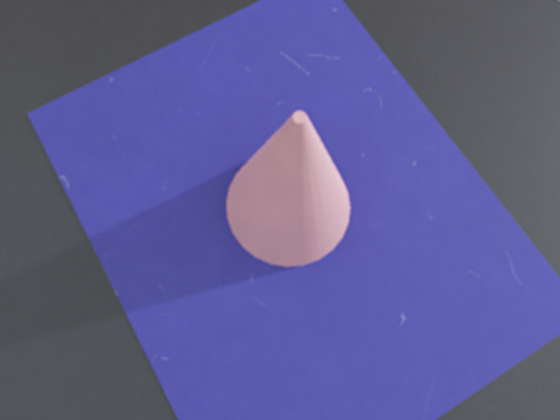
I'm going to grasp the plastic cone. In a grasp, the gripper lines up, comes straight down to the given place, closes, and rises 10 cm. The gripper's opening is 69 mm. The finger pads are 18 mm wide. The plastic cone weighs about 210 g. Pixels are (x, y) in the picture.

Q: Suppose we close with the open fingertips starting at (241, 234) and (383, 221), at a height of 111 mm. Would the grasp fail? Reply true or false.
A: true
